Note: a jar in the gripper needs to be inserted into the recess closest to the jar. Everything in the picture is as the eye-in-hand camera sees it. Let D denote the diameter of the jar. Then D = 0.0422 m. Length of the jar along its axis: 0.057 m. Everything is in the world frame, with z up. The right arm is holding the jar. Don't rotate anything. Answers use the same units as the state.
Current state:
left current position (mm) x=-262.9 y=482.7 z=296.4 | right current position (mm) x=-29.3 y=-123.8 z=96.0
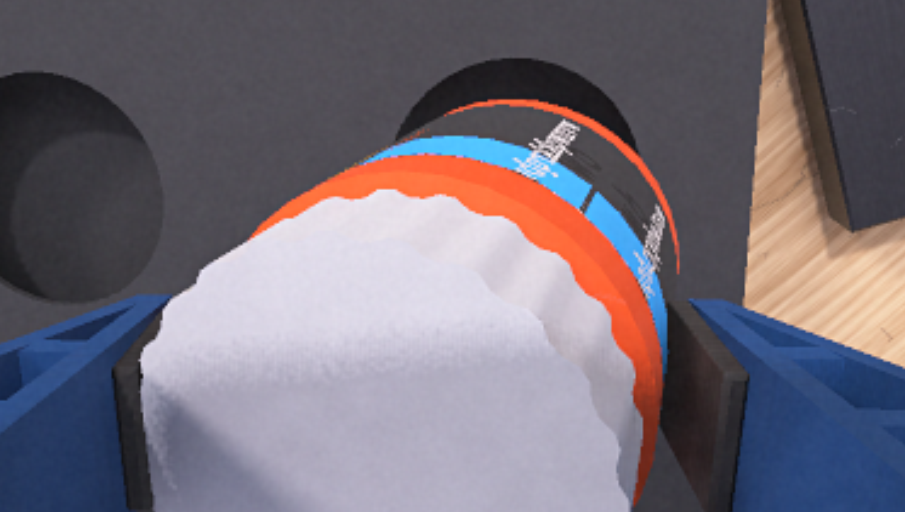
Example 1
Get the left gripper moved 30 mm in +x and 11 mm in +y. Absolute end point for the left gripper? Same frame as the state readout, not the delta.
x=-232.9 y=493.7 z=296.4
